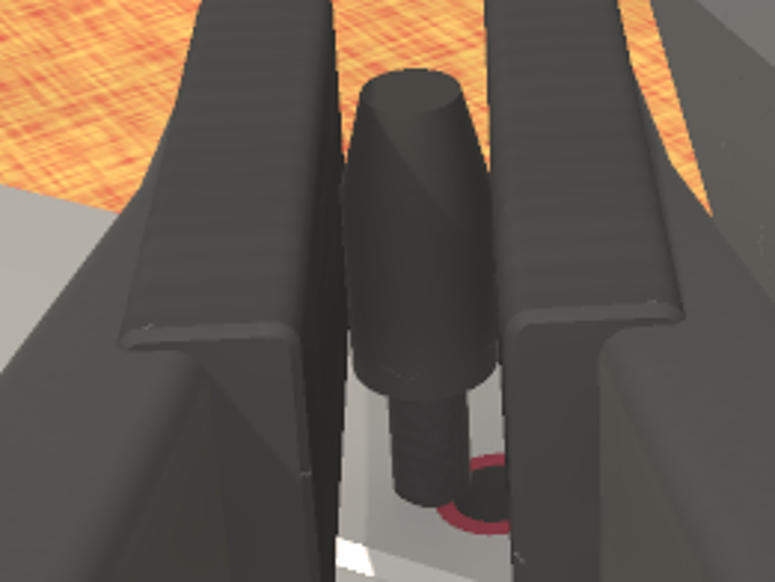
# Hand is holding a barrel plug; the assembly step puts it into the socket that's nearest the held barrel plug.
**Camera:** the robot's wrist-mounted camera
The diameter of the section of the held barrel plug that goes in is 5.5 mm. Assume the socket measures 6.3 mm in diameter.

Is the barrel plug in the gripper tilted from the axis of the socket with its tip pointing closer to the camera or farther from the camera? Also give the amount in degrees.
Closer, 2°
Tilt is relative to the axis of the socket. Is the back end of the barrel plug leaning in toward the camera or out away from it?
away
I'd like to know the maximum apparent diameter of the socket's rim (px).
89 px
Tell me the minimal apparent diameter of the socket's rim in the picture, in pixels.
57 px
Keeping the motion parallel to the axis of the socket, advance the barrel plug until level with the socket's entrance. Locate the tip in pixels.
x=433, y=493
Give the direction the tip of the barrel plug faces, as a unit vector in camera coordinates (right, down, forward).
[0.02, 0.91, 0.42]
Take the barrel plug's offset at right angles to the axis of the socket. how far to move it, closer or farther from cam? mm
closer, 0.7 mm
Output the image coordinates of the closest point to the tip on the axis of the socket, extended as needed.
x=496, y=490
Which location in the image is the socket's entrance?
x=496, y=493
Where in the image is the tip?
x=432, y=491
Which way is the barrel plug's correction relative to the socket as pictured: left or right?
Right
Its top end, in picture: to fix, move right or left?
left
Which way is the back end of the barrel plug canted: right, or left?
It's canted right.
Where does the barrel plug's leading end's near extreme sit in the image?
x=434, y=508
